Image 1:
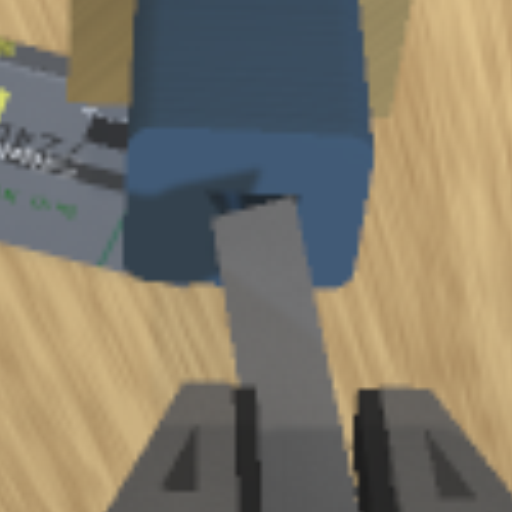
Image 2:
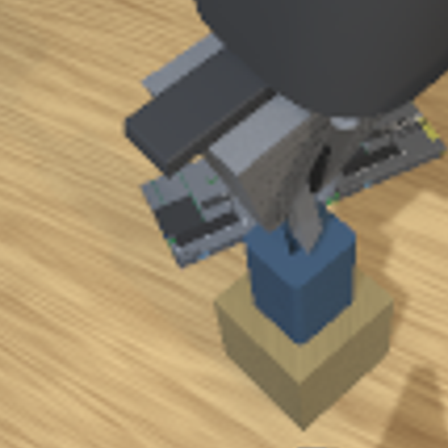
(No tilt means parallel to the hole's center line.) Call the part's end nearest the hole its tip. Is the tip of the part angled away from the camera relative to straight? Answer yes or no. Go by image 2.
yes
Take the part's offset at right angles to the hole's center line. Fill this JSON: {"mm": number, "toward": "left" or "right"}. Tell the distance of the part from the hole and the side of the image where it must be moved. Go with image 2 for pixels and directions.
{"mm": 3, "toward": "left"}
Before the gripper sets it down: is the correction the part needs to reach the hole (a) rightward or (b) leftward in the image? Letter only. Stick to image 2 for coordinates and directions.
b
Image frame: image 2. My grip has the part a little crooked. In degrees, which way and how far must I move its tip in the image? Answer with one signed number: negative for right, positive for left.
6.1°
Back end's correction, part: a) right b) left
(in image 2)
a
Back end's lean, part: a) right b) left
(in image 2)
b
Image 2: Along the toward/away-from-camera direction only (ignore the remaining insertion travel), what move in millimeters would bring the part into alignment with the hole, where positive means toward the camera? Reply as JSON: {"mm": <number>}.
{"mm": -4}
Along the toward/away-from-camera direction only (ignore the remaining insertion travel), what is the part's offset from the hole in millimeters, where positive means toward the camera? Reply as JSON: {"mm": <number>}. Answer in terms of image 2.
{"mm": 4}
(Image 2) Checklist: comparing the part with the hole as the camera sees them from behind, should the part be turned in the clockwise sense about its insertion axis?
Yes
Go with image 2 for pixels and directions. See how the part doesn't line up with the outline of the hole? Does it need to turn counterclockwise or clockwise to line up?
clockwise
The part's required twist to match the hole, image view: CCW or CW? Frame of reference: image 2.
CW
